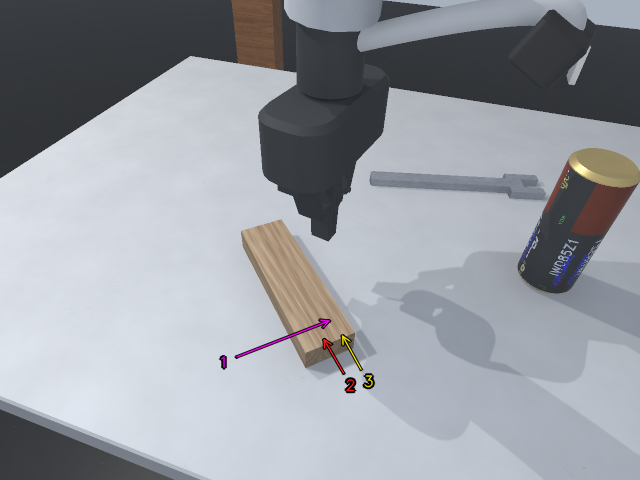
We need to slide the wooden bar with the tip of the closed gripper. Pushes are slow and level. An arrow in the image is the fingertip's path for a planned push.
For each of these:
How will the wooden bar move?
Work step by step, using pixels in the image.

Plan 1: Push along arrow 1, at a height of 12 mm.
Center of mass: (291, 284)
Path: (236, 357) to (328, 320)
Looking along the push, its line passes 53 mm right of the center of mass.
Pushing on the right turns it counterclockwise.
Answer: It slides, and turns counterclockwise by about 25° (seen from above).
